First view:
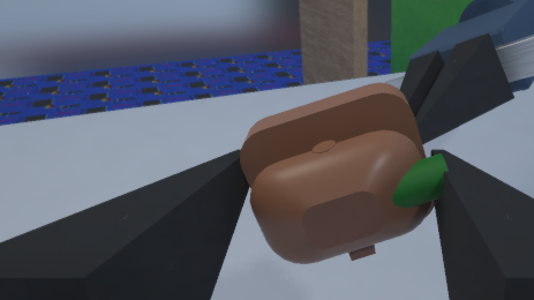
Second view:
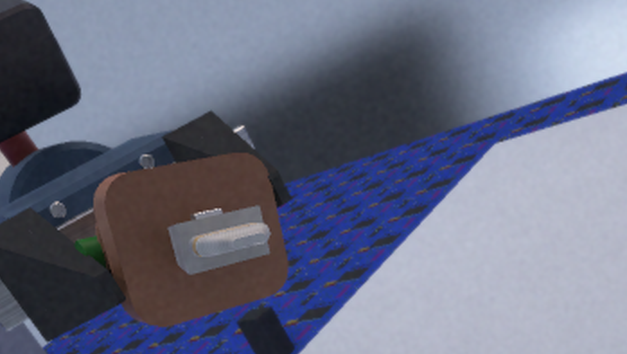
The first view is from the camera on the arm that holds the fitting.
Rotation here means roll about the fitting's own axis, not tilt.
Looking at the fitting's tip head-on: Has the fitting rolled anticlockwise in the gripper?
No
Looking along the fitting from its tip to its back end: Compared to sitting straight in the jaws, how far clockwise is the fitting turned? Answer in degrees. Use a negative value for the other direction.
+17.0
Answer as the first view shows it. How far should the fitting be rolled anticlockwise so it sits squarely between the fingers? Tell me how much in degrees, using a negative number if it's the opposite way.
-17.0
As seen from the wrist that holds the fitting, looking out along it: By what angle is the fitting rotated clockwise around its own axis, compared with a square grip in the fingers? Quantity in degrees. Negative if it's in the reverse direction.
-17.0
